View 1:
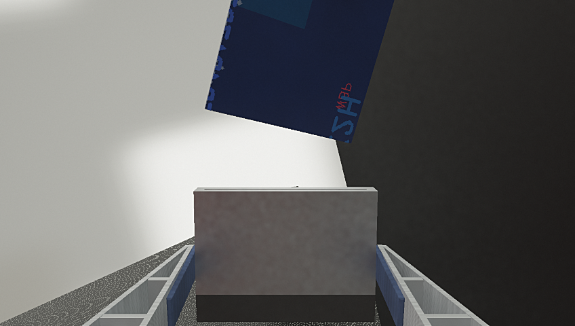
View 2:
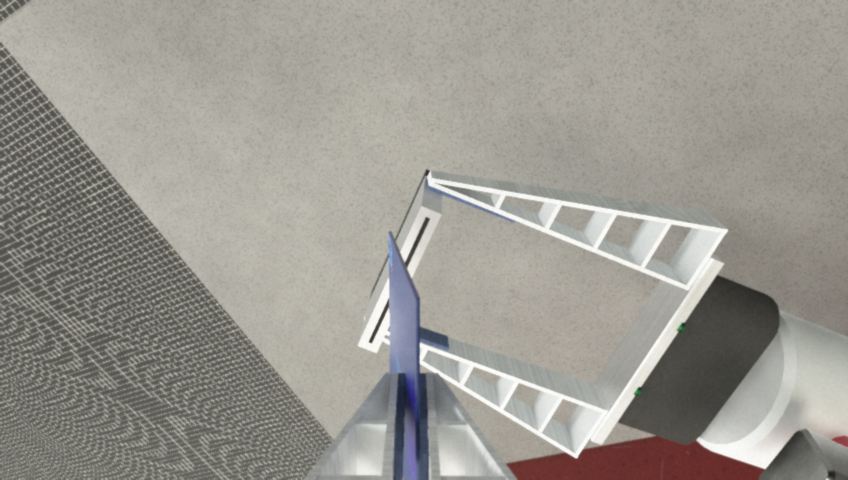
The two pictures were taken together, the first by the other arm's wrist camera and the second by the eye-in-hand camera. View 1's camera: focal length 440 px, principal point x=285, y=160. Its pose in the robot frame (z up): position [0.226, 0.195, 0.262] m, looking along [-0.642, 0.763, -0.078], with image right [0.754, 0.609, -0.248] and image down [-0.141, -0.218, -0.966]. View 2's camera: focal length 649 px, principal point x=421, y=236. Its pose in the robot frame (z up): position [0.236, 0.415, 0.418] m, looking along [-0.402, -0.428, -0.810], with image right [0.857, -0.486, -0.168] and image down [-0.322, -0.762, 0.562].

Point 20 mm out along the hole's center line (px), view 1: x=285, y=129
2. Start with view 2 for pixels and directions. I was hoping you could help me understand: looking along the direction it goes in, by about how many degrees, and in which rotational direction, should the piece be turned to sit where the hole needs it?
23° clockwise
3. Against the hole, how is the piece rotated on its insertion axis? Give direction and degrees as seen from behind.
Anticlockwise 23°
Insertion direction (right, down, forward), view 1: [0.00, 0.99, 0.11]
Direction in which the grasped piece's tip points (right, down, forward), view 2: [-0.11, -0.16, 0.98]
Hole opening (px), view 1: x=285, y=189
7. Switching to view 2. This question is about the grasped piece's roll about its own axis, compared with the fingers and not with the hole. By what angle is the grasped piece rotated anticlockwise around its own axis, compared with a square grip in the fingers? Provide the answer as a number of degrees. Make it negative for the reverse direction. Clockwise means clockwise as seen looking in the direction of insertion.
+1
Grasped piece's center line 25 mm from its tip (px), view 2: x=396, y=335
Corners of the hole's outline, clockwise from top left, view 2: x=425, y=218, x=429, y=220, x=372, y=342, x=368, y=340
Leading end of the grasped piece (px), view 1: x=283, y=127
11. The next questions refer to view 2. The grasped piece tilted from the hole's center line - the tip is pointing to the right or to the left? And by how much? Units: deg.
6 degrees left
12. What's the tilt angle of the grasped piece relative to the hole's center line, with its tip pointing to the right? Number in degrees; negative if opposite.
-6
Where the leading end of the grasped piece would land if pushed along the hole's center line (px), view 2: x=395, y=284
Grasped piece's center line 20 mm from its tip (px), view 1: x=299, y=68
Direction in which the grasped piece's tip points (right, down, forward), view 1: [-0.27, 0.95, 0.16]
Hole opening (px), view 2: x=397, y=283
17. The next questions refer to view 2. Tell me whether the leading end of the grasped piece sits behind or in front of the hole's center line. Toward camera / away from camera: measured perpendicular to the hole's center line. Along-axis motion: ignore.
Behind
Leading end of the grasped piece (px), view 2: x=390, y=312
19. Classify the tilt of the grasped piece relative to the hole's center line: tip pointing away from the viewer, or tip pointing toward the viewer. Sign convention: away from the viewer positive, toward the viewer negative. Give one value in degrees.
+14
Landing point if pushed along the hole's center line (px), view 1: x=283, y=188
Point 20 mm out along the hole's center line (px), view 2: x=393, y=310
